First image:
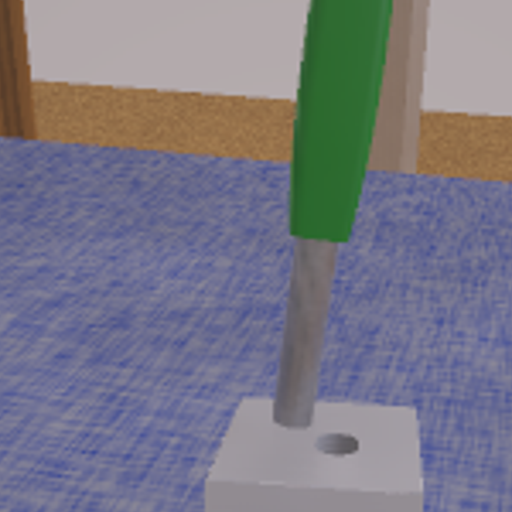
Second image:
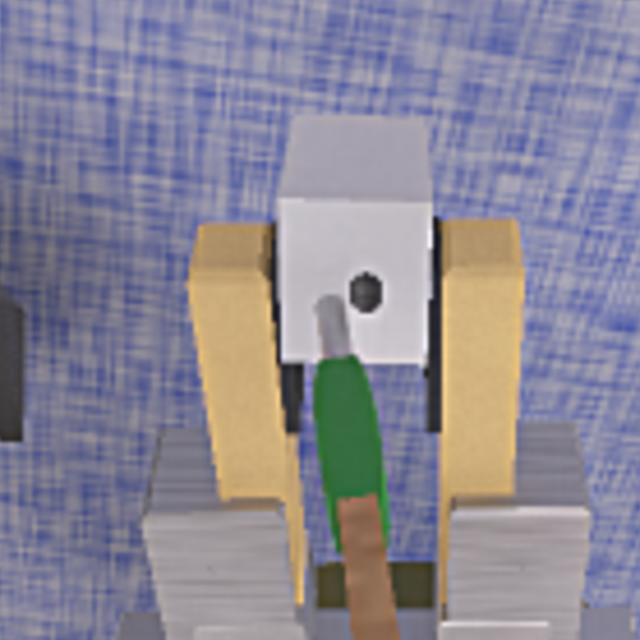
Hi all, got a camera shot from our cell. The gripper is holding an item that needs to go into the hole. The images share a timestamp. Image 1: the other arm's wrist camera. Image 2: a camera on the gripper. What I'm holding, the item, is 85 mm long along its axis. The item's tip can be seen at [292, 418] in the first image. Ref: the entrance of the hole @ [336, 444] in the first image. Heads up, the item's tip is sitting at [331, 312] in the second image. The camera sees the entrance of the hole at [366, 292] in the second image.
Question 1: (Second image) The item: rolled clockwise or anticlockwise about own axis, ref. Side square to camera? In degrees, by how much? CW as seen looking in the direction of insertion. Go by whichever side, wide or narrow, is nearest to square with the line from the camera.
Unclear from this view: probably between 8 degrees clockwise and 21 degrees anticlockwise. A closer look or another angle would help.
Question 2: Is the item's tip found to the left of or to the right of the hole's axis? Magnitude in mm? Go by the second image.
Left, 4 mm
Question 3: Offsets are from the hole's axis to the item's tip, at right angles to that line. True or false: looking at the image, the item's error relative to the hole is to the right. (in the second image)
False
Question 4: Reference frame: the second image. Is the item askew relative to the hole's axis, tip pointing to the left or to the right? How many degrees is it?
Left, 6 degrees
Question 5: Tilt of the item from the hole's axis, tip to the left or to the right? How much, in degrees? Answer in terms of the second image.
Left, 6 degrees
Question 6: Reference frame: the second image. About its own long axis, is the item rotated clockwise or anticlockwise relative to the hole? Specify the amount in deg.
Unclear from this view: probably between 3 degrees anticlockwise and 32 degrees anticlockwise. A closer look or another angle would help.
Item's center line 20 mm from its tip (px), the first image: [325, 178]
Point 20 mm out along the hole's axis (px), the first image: [348, 208]
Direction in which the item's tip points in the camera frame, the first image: [-0.14, 0.94, 0.31]
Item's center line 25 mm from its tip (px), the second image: [347, 430]
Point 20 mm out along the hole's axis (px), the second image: [363, 380]
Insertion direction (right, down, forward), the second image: [-0.01, -0.49, 0.87]
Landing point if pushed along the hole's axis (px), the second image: [332, 302]
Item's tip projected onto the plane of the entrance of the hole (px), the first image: [291, 446]
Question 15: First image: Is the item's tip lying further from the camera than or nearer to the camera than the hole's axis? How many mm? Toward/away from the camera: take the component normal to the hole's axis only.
Nearer, 1 mm
